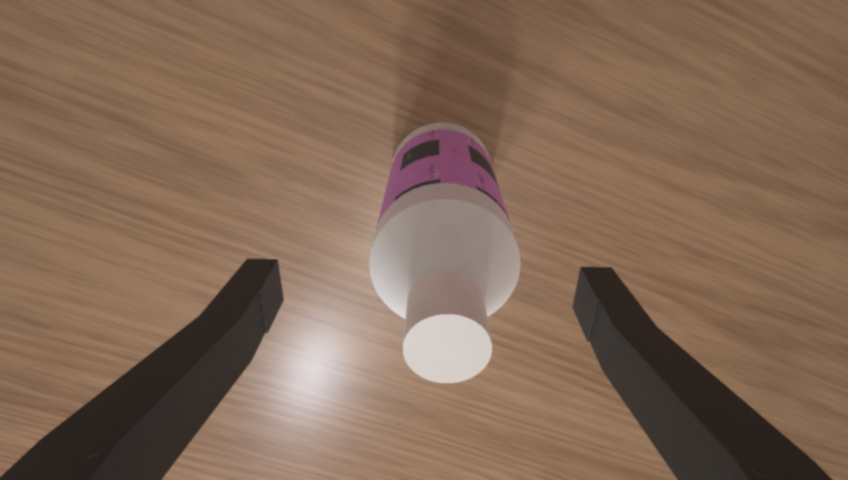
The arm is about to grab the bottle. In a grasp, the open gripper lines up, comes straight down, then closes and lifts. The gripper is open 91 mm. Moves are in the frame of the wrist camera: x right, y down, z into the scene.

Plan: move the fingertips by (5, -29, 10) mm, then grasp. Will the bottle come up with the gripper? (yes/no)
no
